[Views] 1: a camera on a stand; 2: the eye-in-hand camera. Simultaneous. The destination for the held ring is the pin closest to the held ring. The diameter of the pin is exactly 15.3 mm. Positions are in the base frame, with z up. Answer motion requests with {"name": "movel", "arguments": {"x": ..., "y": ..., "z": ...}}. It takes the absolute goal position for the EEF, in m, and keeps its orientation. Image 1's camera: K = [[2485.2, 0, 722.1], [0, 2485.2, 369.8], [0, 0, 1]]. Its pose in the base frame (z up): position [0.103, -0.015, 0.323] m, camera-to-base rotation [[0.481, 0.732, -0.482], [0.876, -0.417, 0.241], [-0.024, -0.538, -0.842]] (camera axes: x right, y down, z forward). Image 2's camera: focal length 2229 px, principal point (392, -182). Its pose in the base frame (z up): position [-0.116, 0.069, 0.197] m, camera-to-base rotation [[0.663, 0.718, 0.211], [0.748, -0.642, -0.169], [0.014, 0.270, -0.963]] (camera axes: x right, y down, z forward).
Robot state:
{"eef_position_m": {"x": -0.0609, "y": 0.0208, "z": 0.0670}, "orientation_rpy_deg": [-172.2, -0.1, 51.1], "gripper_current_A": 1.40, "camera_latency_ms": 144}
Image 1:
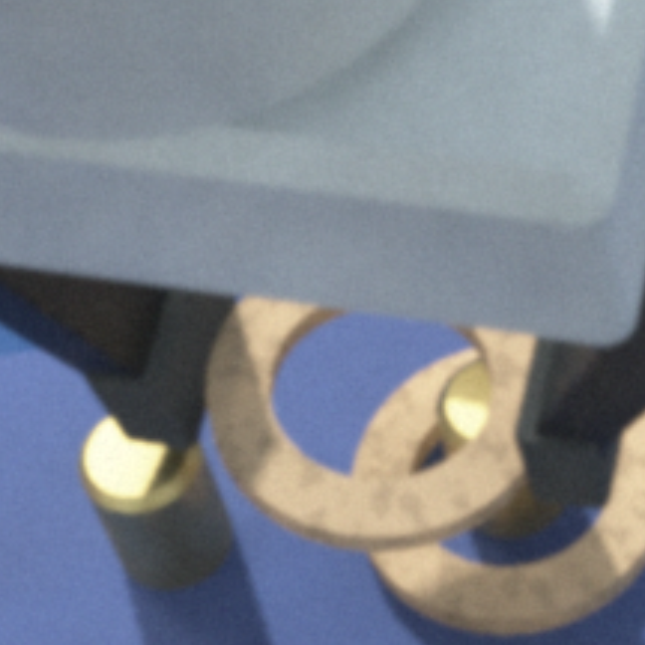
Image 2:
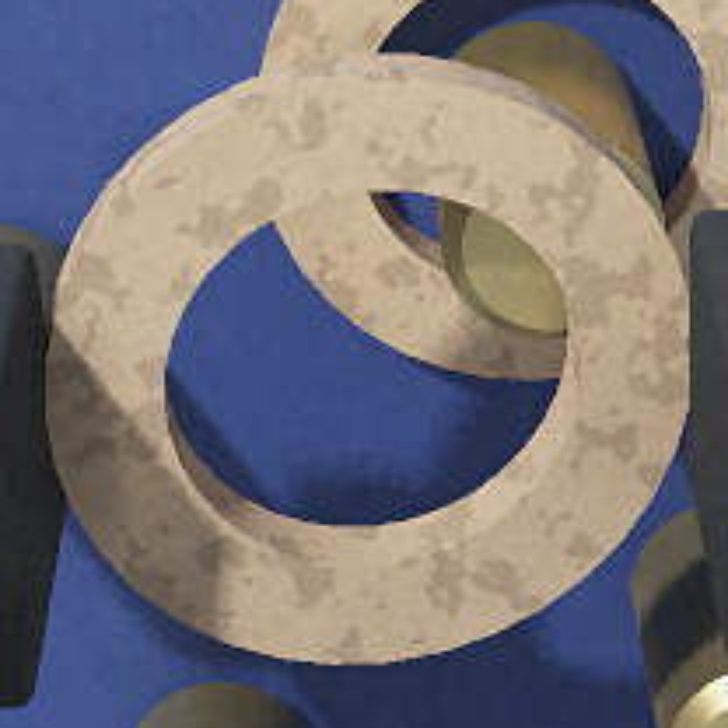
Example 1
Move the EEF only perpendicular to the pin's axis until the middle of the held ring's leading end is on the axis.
{"name": "movel", "arguments": {"x": -0.0565, "y": 0.0337, "z": 0.0670}}

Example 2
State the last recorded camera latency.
144 ms

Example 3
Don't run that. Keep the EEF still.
{"name": "movel", "arguments": {"x": -0.0609, "y": 0.0208, "z": 0.0670}}
